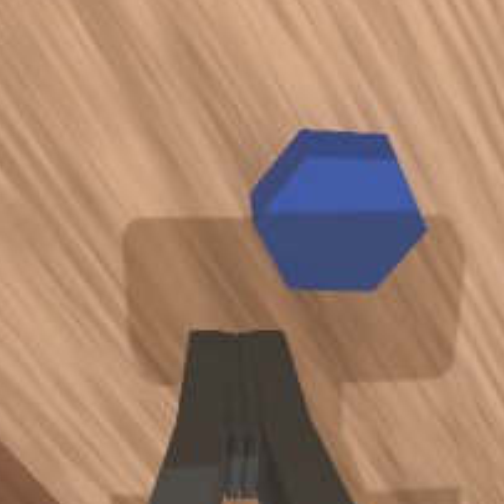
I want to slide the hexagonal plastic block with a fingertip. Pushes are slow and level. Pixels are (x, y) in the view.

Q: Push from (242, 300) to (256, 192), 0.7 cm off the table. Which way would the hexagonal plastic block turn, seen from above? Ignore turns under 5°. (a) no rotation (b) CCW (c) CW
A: c

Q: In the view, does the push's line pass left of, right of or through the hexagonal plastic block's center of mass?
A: Left of it

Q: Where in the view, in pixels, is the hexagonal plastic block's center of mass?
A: (337, 212)

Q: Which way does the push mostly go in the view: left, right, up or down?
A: up
